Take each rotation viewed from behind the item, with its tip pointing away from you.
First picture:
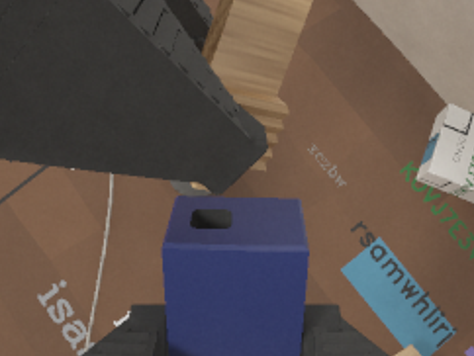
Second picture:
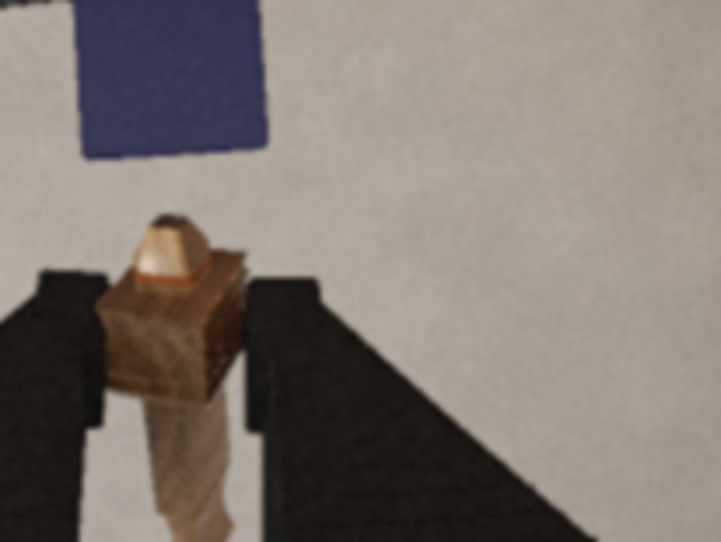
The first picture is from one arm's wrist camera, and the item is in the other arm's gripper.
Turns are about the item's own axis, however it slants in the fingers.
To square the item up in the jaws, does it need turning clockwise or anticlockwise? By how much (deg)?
Clockwise, 20°
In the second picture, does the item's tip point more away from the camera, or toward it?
Toward
